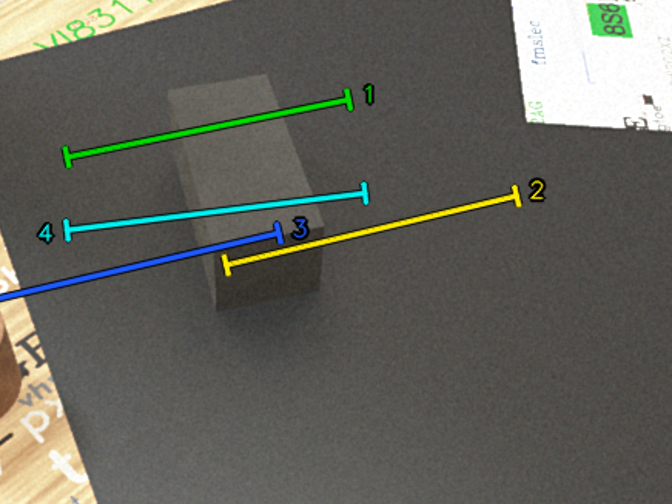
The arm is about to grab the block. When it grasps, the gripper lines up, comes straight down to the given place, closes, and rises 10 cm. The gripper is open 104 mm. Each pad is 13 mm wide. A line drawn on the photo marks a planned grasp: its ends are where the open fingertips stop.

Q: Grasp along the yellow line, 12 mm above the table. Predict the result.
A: A finger hits the block on the way in.
